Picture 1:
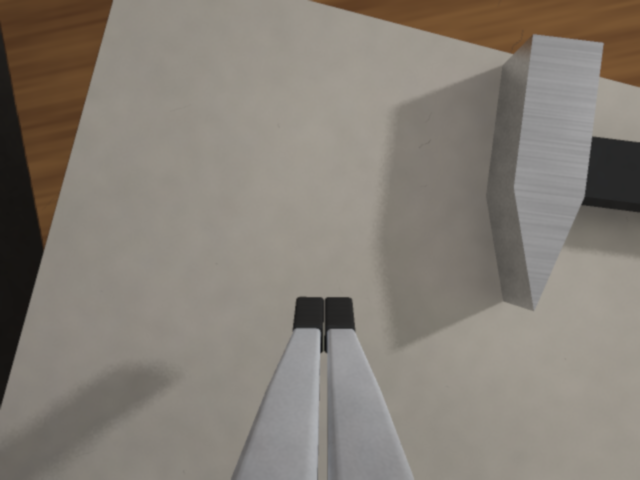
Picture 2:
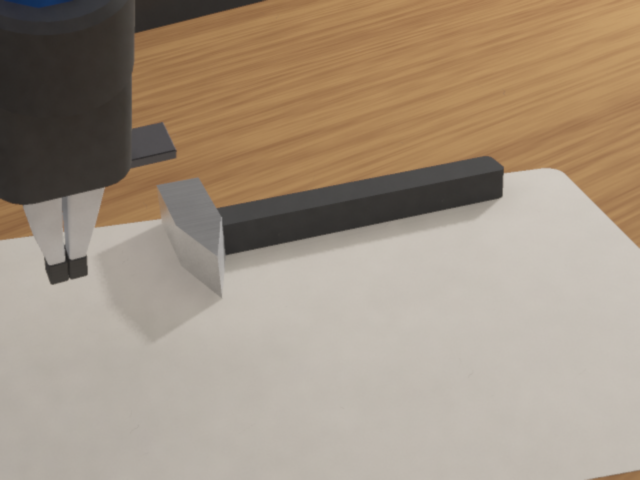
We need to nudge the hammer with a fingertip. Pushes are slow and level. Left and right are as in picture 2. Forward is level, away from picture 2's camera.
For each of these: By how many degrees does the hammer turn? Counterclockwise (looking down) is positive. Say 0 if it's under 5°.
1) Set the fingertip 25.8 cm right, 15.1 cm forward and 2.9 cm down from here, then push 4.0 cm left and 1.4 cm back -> 0
